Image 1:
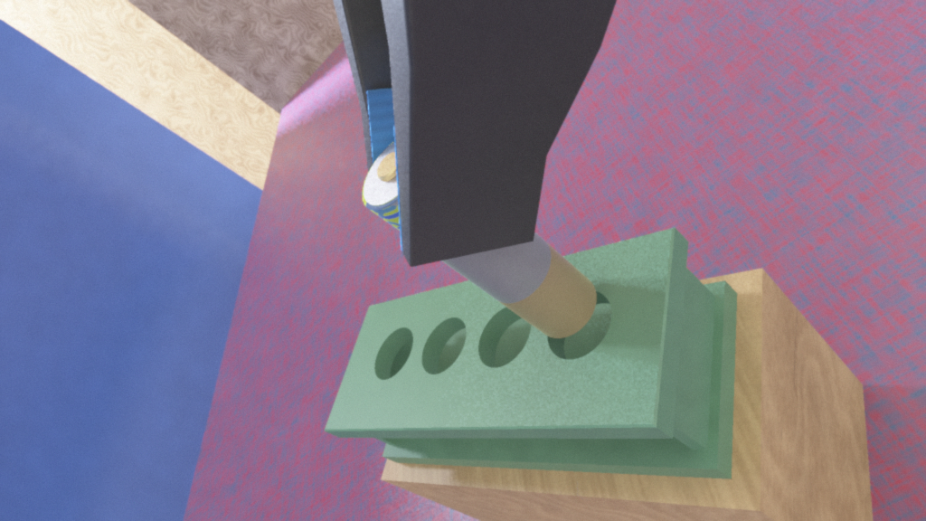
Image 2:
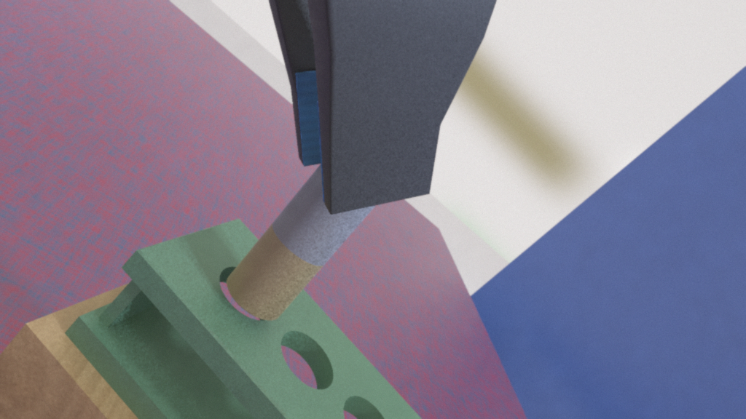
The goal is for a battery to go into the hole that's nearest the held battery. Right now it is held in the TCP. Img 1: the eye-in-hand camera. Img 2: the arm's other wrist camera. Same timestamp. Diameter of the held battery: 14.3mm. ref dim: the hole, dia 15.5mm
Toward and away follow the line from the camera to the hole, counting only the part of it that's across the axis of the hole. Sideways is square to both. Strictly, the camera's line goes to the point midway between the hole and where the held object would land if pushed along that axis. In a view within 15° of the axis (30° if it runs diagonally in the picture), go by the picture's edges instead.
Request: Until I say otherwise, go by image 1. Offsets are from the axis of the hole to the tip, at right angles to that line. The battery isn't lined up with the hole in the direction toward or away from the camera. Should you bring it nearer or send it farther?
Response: Nearer
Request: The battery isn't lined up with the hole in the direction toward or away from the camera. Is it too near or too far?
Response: Too far
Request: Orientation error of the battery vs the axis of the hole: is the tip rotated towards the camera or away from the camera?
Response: away
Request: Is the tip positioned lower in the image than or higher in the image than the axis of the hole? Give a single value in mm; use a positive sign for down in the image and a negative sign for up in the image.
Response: -1.4
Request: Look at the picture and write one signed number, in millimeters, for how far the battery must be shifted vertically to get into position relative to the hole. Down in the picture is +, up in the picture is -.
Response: +1.4 mm
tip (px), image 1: (566, 306)
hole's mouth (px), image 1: (578, 324)
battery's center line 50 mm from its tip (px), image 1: (393, 169)
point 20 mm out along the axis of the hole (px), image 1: (514, 275)
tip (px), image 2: (253, 297)
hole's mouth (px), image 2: (248, 292)
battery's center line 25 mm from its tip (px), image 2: (323, 214)
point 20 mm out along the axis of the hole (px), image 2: (305, 235)
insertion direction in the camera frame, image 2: [-0.69, 0.67, 0.27]
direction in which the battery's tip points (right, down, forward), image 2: [-0.64, 0.74, 0.20]
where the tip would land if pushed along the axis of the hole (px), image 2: (247, 303)
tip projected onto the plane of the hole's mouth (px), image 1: (572, 311)
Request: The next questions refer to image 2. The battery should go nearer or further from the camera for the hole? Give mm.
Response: Further, 3.4 mm.
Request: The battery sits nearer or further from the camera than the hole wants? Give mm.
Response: Nearer, 3.4 mm.
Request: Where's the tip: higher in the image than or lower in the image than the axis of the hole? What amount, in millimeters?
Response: lower, 1.6 mm
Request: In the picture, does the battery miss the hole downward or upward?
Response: It misses downward in the picture.
